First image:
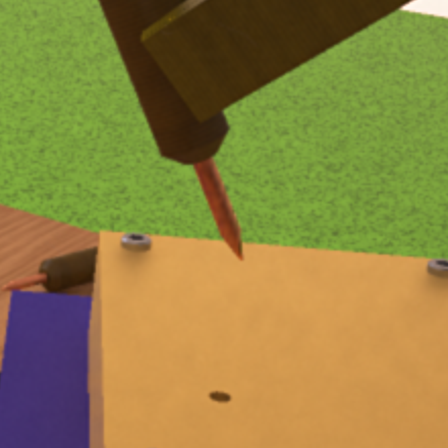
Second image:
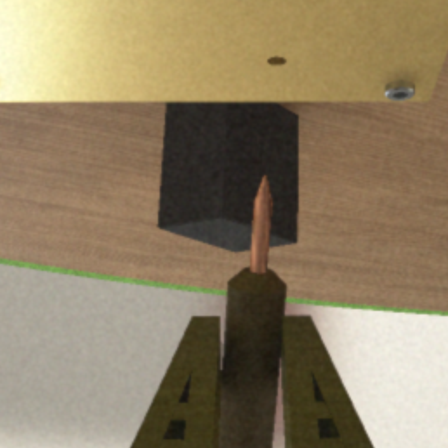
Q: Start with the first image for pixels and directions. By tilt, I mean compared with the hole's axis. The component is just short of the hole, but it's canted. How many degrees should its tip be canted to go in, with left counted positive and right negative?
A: +28°

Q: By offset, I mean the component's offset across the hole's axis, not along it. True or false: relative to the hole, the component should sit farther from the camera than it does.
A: False
